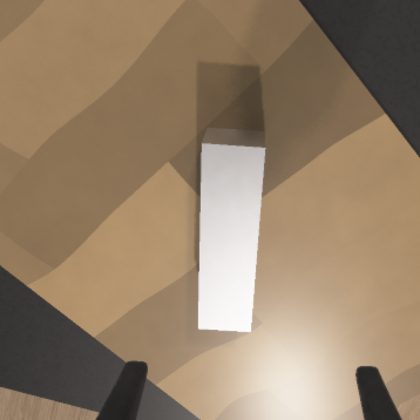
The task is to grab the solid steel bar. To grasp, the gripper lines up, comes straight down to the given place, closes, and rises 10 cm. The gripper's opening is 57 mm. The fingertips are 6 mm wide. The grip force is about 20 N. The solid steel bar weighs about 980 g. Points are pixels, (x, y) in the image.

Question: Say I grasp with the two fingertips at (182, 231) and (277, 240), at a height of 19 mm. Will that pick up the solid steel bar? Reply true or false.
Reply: true
